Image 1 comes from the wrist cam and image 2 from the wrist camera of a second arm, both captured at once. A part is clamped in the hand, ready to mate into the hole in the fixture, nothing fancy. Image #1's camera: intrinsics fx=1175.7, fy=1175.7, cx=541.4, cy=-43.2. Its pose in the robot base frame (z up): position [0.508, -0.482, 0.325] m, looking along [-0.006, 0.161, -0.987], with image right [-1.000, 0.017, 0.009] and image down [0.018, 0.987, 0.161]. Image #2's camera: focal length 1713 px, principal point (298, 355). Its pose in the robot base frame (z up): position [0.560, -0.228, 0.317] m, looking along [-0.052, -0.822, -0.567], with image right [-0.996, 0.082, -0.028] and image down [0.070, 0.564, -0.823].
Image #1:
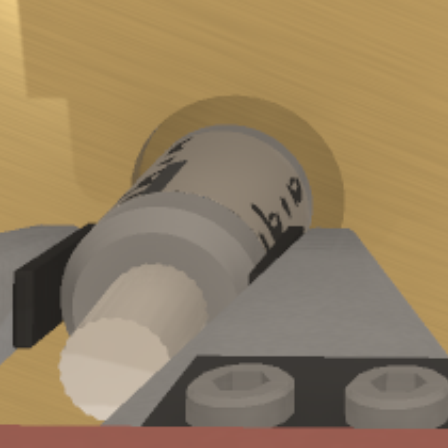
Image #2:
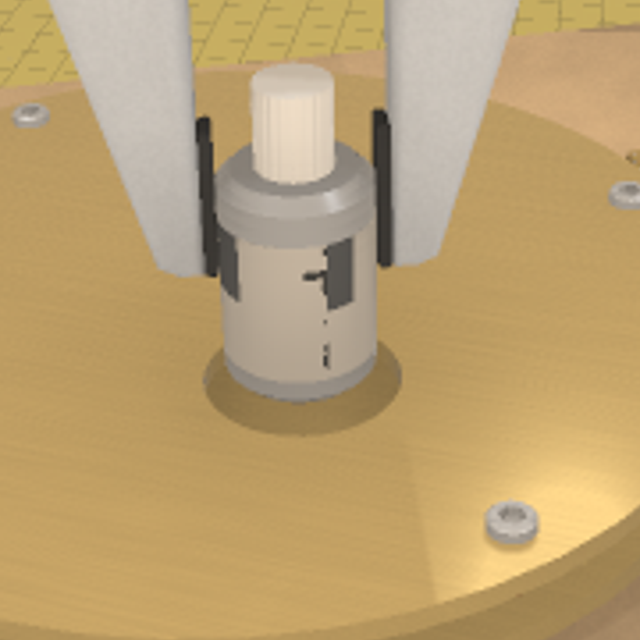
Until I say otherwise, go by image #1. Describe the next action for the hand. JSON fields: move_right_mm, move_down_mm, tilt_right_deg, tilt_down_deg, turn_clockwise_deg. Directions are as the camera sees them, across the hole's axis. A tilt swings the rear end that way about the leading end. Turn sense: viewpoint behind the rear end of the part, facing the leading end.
{"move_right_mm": 0.2, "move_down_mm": 0.5, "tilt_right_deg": 0, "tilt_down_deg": 0, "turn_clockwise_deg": 0}
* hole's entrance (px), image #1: (237, 198)
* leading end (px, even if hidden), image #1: (233, 198)
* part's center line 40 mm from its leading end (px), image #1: (131, 347)
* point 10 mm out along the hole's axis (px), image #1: (217, 228)
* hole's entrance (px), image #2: (302, 376)
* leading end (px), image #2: (301, 366)
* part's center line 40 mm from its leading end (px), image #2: (292, 111)
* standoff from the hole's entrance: 1.3 mm
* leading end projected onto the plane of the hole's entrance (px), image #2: (301, 374)
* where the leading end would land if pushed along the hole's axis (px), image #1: (236, 194)
